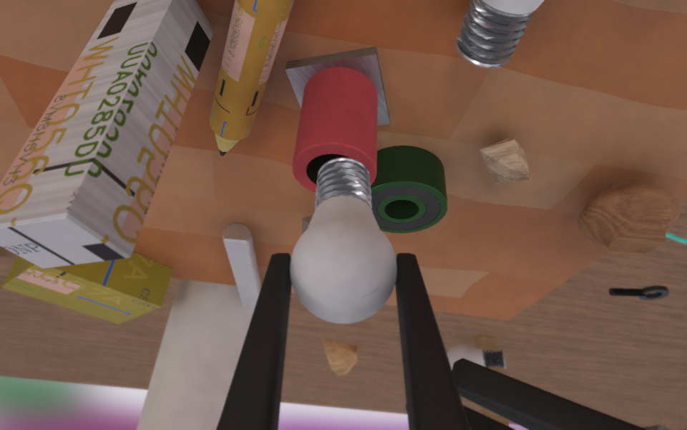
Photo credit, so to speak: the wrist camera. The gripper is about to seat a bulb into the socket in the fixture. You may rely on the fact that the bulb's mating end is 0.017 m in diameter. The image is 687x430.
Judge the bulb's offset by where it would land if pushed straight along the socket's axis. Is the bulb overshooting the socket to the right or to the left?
right
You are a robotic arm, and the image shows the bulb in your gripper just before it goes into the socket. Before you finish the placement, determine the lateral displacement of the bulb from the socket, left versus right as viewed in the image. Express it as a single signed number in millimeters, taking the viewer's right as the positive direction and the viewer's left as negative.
+3.0 mm
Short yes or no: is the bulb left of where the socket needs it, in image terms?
No
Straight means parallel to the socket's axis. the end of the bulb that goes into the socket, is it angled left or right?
left
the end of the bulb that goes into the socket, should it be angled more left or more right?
right
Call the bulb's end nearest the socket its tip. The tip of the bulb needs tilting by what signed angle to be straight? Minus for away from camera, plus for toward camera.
+8°
